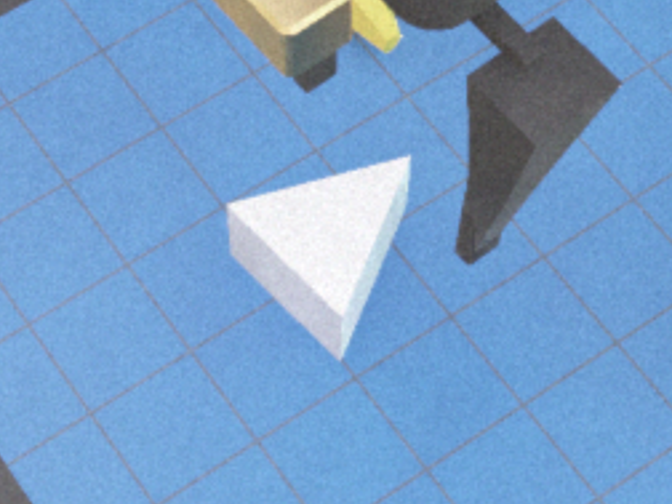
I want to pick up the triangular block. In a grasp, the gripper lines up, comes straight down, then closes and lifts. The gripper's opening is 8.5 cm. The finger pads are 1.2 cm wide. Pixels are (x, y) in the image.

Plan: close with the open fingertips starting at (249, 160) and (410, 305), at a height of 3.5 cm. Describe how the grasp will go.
It's held firmly, and lifts cleanly.
